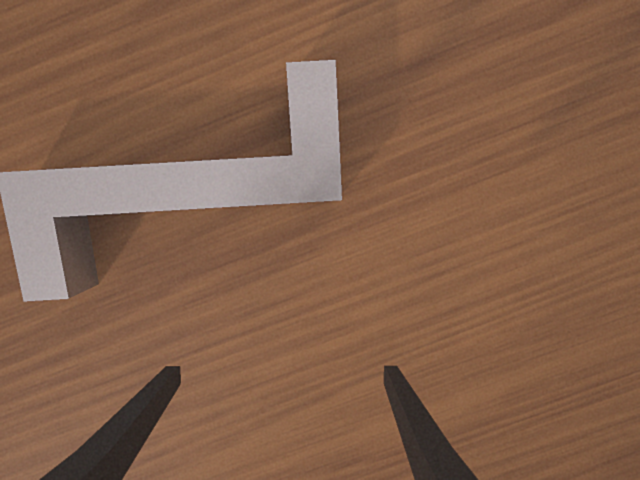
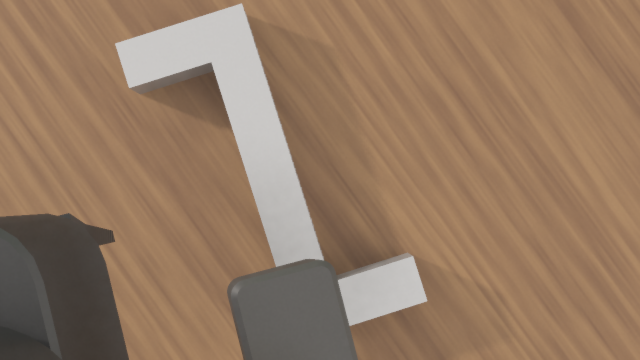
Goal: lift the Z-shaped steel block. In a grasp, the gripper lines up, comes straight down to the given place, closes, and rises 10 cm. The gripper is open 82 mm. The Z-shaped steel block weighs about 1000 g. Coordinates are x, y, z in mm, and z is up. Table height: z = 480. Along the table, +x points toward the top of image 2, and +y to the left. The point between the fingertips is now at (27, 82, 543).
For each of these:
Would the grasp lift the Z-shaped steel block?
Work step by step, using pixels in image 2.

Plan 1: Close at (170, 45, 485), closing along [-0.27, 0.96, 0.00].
Open fingertips: (152, 52) and (310, 8)
Their height above the table: 5 mm
Way in: a finger hits the Z-shaped steel block at (139, 54).
Answer: No.
